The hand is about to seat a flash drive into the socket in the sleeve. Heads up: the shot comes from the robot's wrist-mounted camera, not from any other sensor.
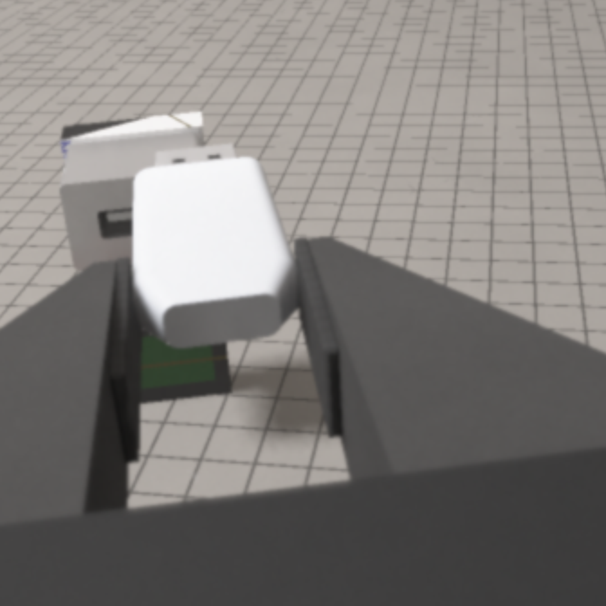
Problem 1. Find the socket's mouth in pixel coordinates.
(137, 221)
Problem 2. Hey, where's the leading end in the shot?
(196, 161)
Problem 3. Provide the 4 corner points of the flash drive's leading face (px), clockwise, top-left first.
(155, 151), (233, 142), (236, 170), (159, 179)
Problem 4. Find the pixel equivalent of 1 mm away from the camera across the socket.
5.4
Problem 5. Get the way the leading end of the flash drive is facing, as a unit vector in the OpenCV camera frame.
[-0.14, -0.43, 0.89]
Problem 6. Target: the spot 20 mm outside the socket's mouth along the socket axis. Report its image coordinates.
(135, 277)
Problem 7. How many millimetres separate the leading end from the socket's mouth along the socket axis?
9.0 mm
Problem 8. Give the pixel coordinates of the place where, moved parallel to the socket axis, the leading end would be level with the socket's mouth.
(194, 140)
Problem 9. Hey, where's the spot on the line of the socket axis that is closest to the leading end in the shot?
(136, 245)
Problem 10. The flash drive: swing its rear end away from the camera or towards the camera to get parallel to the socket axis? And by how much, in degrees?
3.0° away
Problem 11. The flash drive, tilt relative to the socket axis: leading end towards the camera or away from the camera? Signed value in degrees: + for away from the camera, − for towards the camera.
+3.0
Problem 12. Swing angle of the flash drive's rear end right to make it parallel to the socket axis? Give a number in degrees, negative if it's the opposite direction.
-0.9
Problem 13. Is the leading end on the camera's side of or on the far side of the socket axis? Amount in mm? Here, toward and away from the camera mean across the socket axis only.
14.3 mm to the camera's side
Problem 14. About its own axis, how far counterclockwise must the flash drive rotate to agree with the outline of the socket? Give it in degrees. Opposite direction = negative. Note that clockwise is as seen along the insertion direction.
0.0
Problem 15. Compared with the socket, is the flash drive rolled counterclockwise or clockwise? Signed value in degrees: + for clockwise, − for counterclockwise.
0.0
